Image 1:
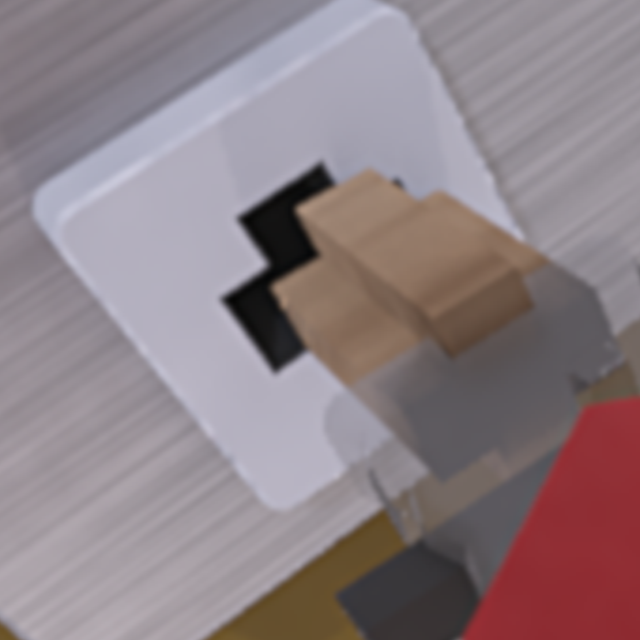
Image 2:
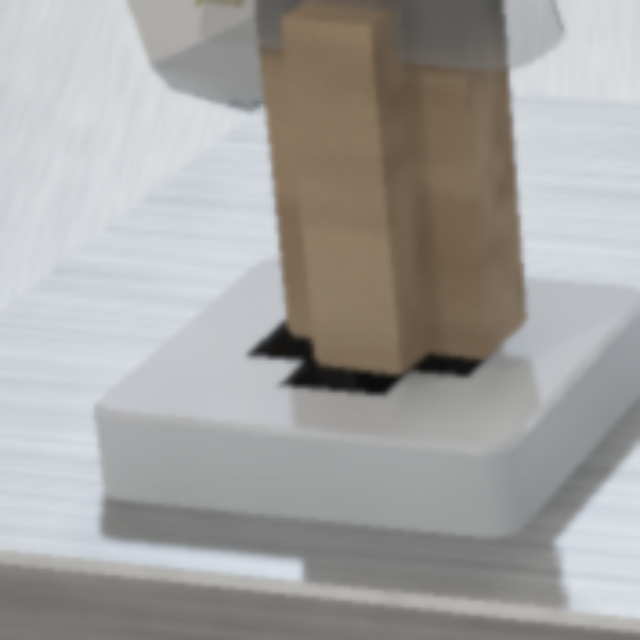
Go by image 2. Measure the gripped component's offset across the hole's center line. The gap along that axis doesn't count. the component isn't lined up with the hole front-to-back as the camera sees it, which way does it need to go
back, away from the camera
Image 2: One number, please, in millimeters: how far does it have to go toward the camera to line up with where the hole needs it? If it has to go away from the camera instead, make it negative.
-1.4 mm
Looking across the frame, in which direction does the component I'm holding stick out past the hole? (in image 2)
To the right.
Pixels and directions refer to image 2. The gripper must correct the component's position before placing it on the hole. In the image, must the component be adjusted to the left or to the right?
To the left
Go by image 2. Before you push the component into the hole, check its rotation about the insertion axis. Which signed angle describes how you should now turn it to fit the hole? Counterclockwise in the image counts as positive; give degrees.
+4°
